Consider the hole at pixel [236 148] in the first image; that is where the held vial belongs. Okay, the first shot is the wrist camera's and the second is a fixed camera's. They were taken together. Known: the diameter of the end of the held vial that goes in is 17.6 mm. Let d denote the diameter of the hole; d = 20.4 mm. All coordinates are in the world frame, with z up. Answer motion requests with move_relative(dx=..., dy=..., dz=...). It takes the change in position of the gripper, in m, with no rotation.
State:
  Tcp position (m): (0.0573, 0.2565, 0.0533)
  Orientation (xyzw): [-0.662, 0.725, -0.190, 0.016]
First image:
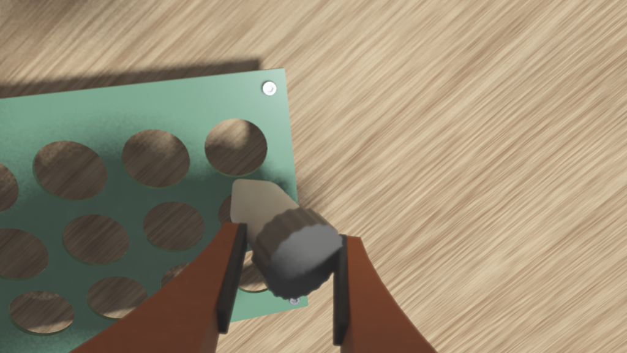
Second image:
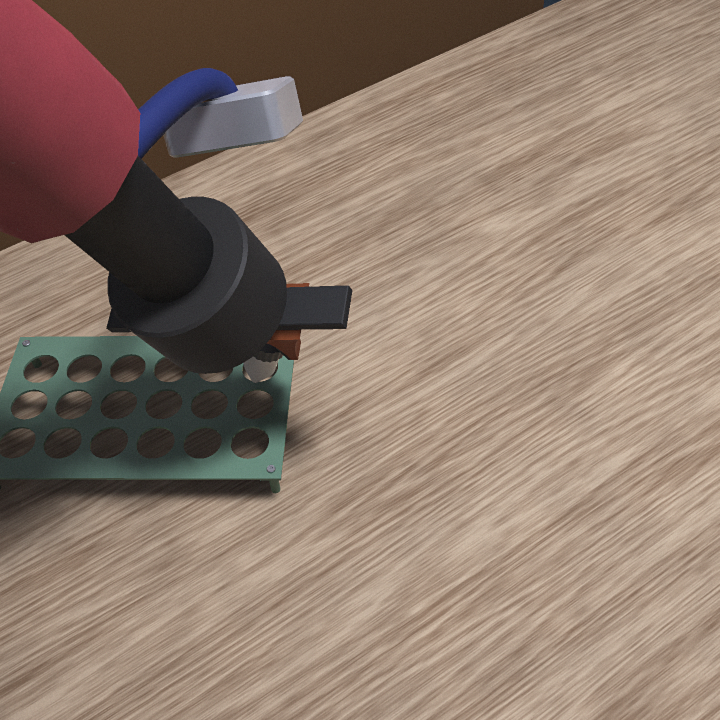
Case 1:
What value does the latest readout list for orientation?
[-0.662, 0.725, -0.190, 0.016]
